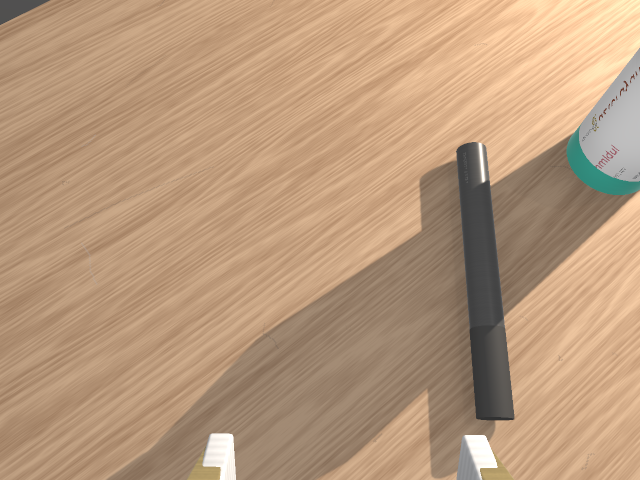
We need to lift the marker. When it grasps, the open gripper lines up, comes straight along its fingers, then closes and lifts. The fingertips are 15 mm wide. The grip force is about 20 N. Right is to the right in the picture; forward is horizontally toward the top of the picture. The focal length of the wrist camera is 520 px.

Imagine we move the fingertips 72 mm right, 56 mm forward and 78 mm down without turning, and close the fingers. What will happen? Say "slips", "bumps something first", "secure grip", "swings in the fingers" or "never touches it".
secure grip

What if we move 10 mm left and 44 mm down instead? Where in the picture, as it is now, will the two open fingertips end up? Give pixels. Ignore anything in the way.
(223, 459) and (399, 460)

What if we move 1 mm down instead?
(235, 457) and (457, 458)

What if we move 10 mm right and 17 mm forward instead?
(273, 394) and (487, 395)

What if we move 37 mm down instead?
(249, 459) and (432, 460)
